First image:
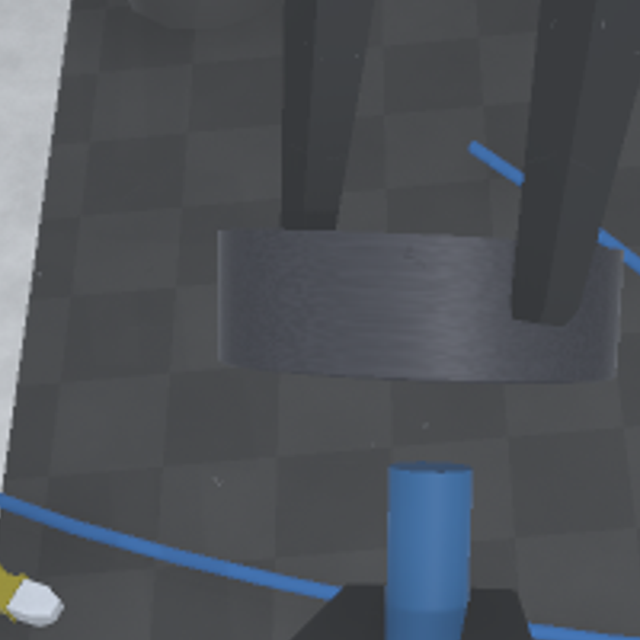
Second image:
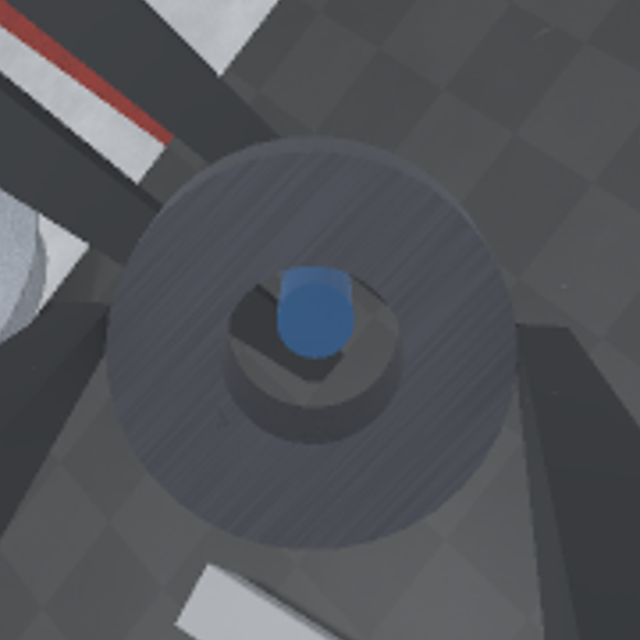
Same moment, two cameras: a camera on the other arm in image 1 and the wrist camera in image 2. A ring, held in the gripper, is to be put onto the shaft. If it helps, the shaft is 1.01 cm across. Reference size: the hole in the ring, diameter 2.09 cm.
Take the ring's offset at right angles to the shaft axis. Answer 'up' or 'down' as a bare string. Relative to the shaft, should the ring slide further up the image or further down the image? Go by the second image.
down
